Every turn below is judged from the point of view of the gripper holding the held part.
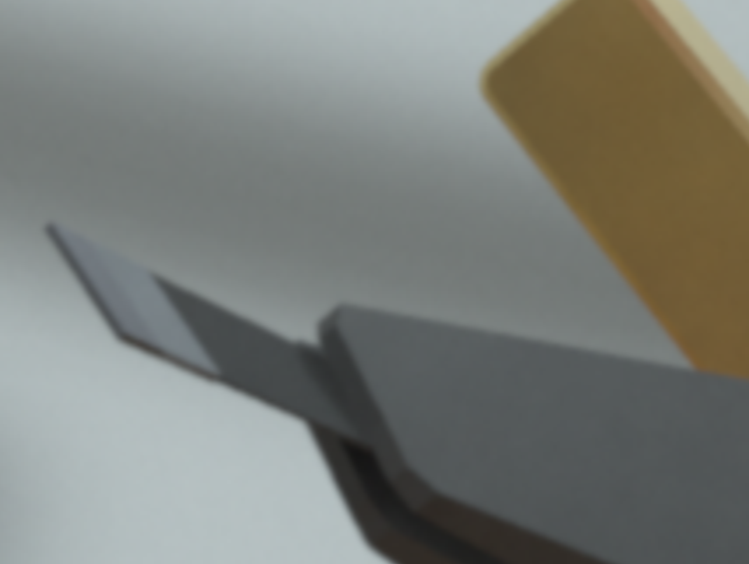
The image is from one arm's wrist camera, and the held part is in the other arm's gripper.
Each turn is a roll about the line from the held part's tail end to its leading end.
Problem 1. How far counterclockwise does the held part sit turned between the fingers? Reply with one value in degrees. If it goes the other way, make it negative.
-9
